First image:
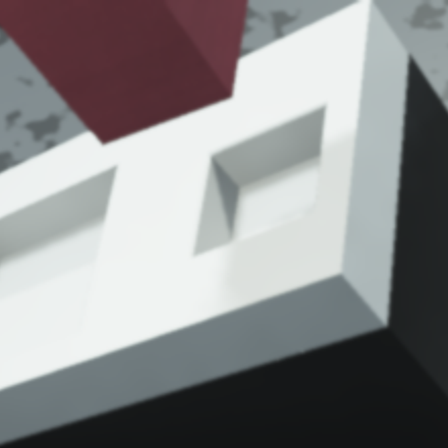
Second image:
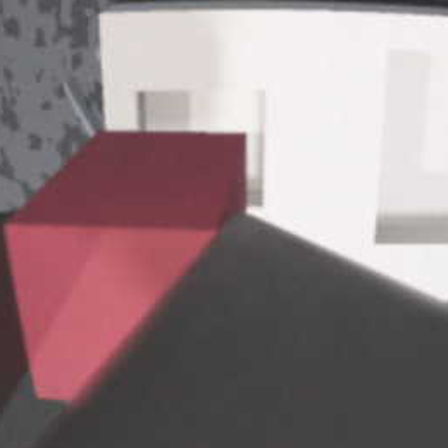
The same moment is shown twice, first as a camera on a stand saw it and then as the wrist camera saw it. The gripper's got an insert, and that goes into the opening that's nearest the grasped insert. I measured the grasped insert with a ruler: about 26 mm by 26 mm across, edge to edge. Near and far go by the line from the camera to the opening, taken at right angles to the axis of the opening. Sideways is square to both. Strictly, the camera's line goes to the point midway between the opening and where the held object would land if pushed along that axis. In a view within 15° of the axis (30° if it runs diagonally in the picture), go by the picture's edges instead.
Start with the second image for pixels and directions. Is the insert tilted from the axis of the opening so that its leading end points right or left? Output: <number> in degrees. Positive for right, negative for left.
5
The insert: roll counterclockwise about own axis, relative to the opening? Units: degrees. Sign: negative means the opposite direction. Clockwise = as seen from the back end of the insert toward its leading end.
0
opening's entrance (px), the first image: (257, 180)
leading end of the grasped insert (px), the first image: (176, 67)
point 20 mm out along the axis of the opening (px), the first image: (196, 109)
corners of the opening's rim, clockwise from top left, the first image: (209, 153), (325, 103), (312, 210), (190, 257)
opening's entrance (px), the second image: (201, 150)
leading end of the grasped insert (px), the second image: (173, 202)
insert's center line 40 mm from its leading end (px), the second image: (116, 322)
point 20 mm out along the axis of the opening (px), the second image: (195, 185)
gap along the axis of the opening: 30.1 mm
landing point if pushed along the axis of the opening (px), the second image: (187, 147)
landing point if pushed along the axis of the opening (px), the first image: (270, 178)
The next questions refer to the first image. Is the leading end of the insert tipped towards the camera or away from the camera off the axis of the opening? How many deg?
away, 4°
